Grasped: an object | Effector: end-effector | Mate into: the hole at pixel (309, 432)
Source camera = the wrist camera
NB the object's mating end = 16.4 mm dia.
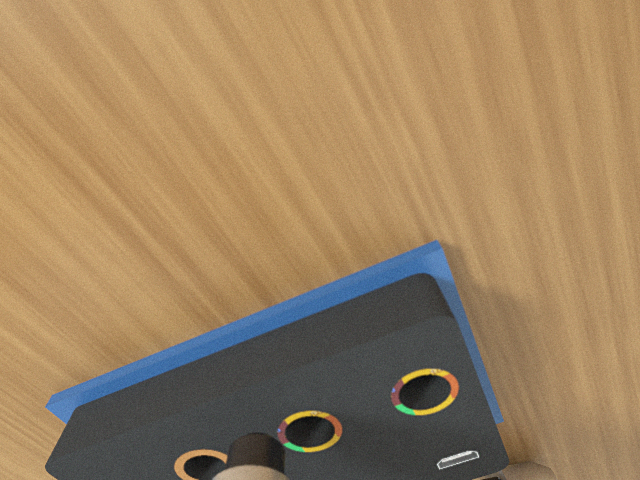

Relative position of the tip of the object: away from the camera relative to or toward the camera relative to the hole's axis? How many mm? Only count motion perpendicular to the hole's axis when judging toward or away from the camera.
toward, 12 mm

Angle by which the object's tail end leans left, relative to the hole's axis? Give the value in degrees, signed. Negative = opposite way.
2.3

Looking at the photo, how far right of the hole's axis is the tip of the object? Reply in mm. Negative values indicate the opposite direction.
-16

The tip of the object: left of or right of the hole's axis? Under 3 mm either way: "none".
left
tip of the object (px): (257, 445)
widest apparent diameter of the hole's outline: 51 px
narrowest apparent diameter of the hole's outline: 32 px
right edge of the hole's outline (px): (335, 431)
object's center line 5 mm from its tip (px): (255, 461)
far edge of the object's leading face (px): (258, 458)
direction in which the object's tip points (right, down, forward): [-0.02, -0.46, 0.89]
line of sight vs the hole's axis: 55.0°
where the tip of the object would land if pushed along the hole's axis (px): (260, 410)
